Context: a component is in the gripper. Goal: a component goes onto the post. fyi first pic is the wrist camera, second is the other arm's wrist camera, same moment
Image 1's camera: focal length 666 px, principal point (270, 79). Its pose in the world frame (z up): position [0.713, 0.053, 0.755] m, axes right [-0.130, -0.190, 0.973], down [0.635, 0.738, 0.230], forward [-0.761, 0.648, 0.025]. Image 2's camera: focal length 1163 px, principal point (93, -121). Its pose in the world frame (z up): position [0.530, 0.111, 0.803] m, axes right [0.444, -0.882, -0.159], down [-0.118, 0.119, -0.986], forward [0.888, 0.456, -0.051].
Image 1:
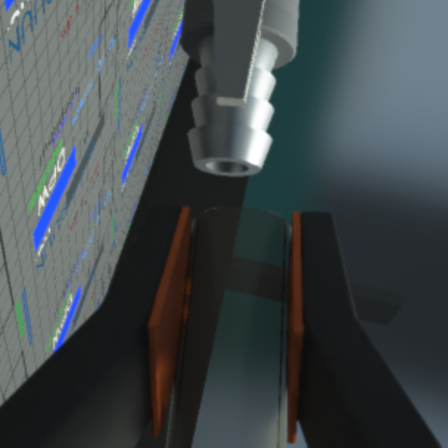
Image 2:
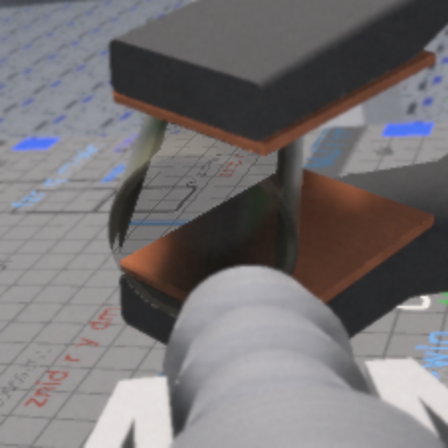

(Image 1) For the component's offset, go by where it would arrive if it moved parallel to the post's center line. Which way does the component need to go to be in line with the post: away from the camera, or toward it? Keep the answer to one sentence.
It needs to go toward the camera.
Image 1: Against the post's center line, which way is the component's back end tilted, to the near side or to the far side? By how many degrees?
Near side, 12.2°
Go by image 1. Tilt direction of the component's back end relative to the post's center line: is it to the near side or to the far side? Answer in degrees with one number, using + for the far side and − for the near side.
-12.2
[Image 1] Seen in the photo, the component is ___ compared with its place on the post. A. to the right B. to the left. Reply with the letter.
A
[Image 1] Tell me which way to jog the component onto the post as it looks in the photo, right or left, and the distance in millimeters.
Left, 4 millimeters
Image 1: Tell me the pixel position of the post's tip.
(227, 167)
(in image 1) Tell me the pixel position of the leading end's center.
(241, 226)
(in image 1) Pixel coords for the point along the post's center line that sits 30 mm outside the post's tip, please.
(212, 331)
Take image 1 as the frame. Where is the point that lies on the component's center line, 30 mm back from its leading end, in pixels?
(229, 395)
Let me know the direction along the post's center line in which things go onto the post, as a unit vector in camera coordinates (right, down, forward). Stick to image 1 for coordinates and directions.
[0.06, -0.92, 0.39]
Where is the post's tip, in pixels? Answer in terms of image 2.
(248, 330)
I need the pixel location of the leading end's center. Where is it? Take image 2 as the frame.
(201, 239)
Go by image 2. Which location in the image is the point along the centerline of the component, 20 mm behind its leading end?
(219, 151)
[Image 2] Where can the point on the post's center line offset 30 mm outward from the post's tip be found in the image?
(210, 184)
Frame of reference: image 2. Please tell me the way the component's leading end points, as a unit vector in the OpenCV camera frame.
[-0.19, 0.21, -0.96]
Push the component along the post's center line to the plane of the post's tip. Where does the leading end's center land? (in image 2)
(214, 297)
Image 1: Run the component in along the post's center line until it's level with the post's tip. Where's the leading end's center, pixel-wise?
(246, 172)
